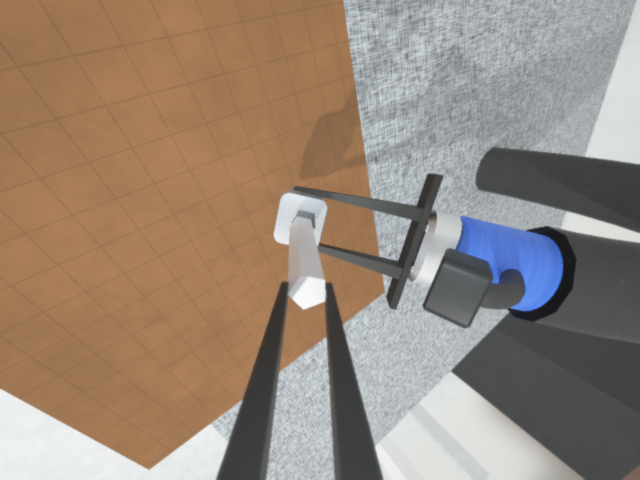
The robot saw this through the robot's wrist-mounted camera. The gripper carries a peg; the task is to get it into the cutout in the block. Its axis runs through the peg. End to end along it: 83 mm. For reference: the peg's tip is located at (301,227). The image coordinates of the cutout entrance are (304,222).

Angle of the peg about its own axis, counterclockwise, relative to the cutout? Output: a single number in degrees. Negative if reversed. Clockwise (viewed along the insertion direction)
-1.6
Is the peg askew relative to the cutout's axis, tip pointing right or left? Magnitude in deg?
left, 2.0°
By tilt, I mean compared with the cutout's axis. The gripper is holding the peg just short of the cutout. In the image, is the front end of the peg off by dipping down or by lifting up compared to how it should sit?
up
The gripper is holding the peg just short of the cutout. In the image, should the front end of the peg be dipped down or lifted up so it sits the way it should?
down
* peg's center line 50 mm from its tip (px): (304,257)
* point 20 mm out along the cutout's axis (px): (304,228)
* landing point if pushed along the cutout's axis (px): (301,223)
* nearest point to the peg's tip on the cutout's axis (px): (304,225)
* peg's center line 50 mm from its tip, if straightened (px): (301,250)
